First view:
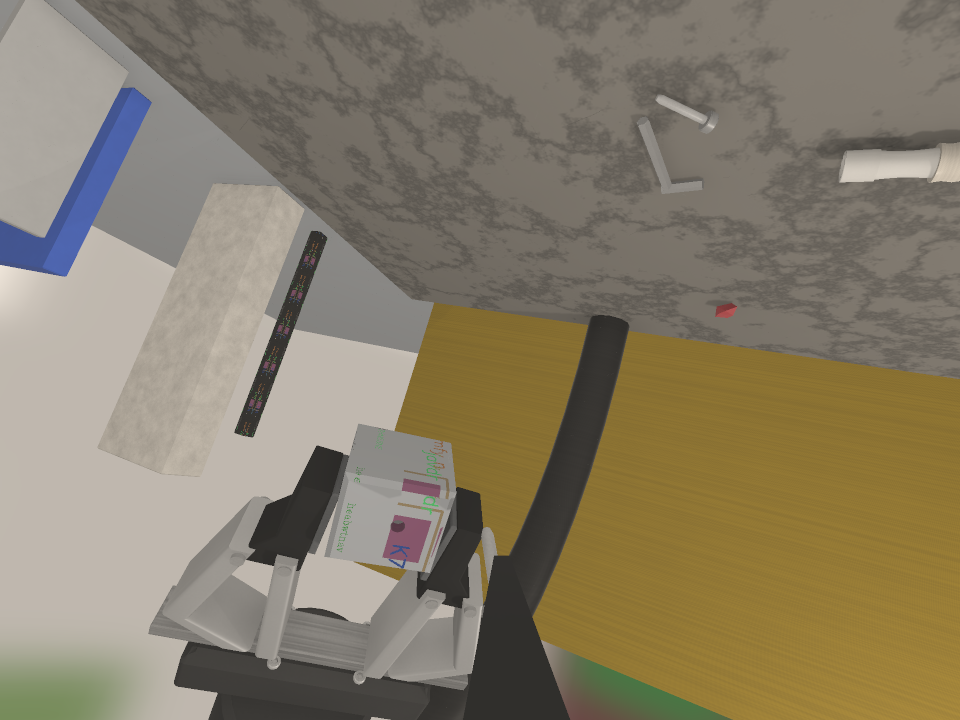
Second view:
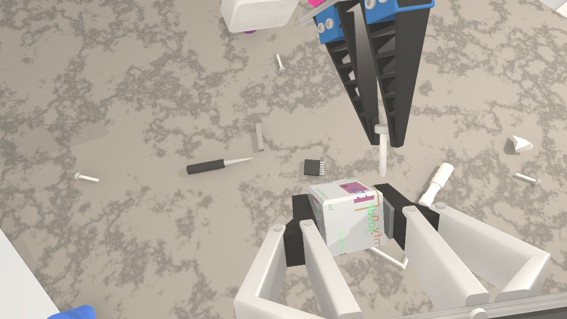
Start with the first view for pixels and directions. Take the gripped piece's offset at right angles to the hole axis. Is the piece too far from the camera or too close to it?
Too far from the camera, by 4 mm.
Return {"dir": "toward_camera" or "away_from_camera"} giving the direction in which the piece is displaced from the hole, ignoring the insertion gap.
{"dir": "away_from_camera"}
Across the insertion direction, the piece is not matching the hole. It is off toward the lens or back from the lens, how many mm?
Back from the lens, 4 mm.
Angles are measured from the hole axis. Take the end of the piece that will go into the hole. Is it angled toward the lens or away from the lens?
Toward the lens
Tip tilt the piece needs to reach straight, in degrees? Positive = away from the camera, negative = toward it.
+5°
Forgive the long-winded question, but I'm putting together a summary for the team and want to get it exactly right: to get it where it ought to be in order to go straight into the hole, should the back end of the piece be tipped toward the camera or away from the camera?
Toward
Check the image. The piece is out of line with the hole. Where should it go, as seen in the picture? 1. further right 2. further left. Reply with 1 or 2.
2
